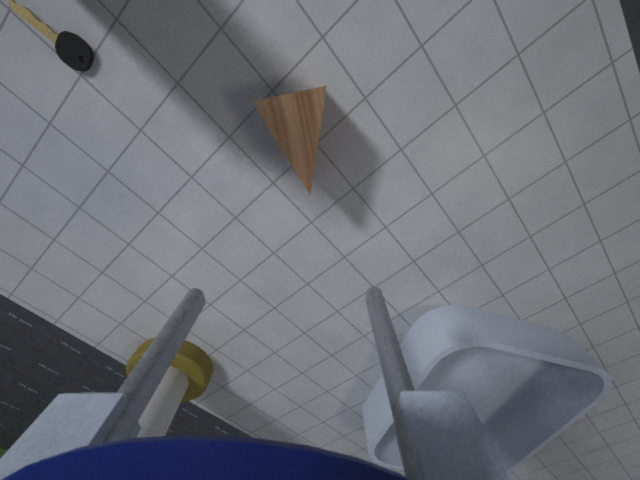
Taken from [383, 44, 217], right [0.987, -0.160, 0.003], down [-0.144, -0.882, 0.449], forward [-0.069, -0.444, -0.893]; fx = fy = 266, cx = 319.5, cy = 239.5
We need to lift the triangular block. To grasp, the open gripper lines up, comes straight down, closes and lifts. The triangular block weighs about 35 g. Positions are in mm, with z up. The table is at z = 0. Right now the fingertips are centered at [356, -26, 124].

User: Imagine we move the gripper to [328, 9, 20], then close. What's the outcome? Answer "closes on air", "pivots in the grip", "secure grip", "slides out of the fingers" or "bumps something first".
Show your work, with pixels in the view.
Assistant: Open fingertips: [205, 173] and [300, 172]
Their height above the table: 20 mm
Way in: a finger hits the triangular block at [305, 187].
Answer: bumps something first
